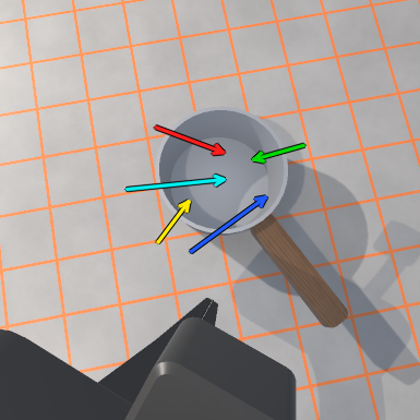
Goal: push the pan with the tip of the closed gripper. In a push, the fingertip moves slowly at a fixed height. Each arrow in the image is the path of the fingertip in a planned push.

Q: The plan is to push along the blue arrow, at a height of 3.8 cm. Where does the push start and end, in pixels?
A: From (191, 251) to (265, 197)

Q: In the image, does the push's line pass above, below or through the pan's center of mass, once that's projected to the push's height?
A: Below it

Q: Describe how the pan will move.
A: It slides, and turns counterclockwise by about 35° (seen from above).
